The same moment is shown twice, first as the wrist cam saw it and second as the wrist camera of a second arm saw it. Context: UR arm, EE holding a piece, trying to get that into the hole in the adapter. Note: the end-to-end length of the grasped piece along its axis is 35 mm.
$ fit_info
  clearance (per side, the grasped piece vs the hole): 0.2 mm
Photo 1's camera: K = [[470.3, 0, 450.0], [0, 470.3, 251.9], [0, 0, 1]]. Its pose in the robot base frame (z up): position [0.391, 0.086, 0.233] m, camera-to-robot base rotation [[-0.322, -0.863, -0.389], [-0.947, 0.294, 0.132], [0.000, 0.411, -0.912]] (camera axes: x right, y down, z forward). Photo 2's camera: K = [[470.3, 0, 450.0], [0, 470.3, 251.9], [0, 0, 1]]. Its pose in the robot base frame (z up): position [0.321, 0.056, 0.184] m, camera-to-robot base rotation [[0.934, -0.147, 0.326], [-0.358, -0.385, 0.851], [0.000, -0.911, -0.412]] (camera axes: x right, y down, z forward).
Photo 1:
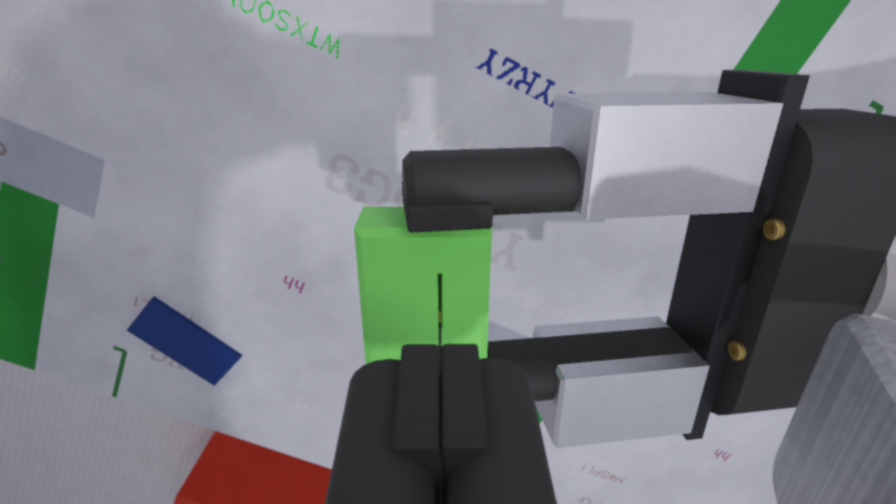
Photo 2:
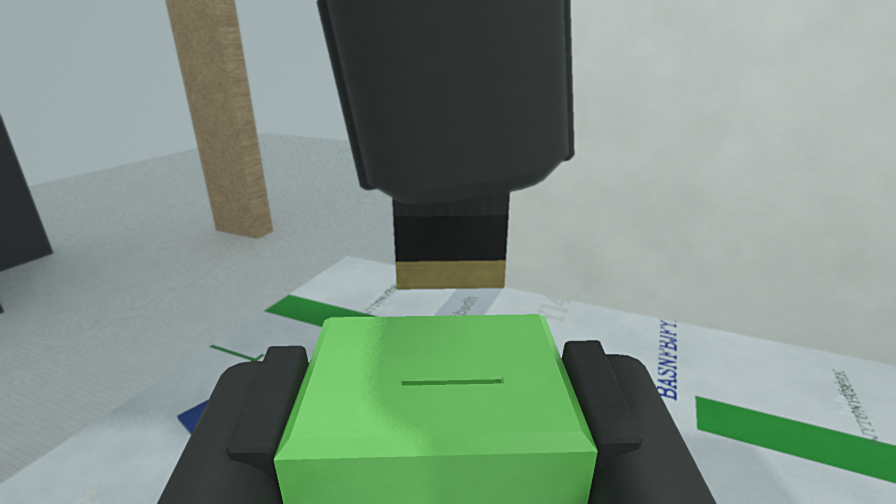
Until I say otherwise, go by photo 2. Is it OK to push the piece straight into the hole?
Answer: Yes. It's lined up and straight, so push it straight in.
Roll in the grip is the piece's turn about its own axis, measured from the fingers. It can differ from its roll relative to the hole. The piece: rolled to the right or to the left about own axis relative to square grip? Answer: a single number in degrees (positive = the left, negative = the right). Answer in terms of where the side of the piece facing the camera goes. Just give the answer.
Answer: 0
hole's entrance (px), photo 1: [440, 302]
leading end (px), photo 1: [439, 341]
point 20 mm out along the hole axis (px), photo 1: [440, 355]
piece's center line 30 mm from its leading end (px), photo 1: [440, 465]
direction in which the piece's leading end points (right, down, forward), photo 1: [-0.02, -0.41, 0.91]
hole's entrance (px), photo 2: [451, 380]
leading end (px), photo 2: [450, 288]
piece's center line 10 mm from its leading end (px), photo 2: [451, 215]
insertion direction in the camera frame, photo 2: [0.00, 0.90, 0.43]
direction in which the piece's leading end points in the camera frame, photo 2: [0.00, 0.90, 0.43]
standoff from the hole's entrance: 15.2 mm
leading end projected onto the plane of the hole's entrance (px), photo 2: [450, 380]
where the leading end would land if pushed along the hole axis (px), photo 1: [439, 302]
